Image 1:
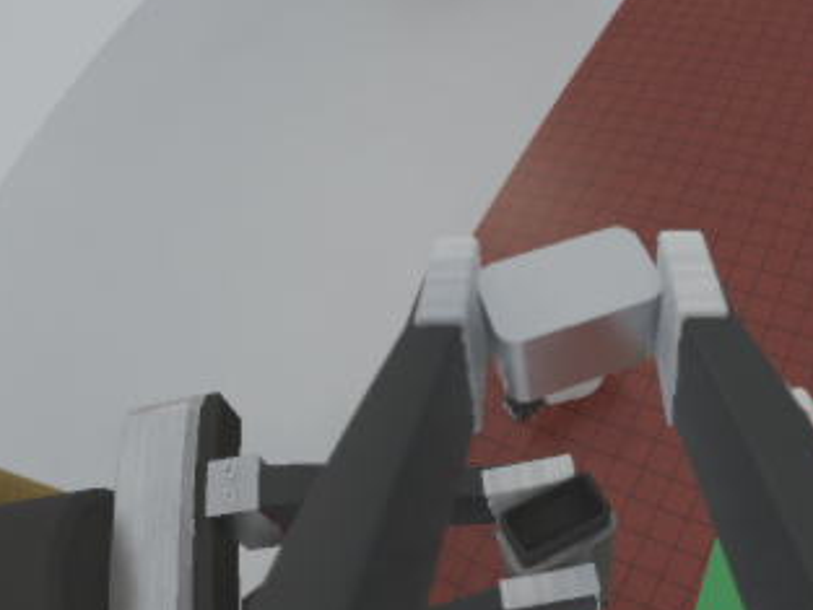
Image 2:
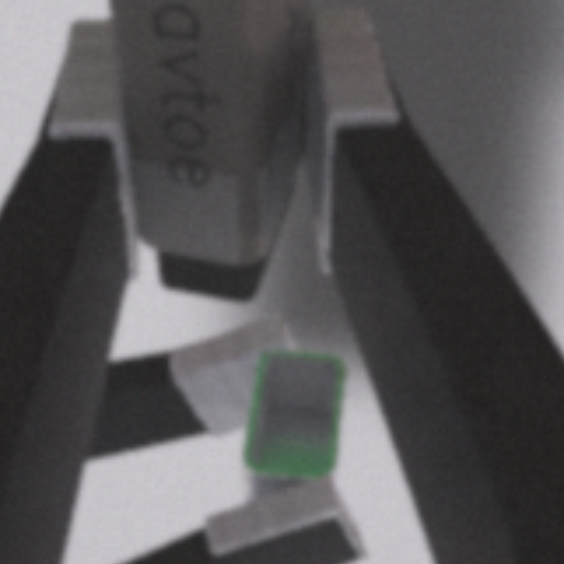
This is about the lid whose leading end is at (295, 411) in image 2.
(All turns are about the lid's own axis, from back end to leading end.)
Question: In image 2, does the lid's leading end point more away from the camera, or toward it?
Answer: Toward
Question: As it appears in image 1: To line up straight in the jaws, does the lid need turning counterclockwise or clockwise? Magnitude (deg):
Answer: 20° clockwise
